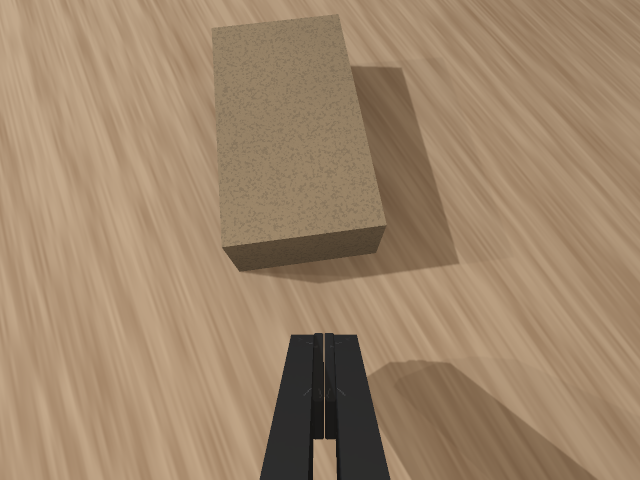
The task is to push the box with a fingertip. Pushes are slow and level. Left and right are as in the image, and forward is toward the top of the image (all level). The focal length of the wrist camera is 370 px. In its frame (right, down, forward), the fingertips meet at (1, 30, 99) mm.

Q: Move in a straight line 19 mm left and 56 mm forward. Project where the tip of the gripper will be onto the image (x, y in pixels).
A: (265, 172)

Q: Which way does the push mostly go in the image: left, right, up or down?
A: up

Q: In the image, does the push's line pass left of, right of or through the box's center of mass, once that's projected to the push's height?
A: Left of it

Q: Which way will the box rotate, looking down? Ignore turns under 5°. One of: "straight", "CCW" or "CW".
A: CW
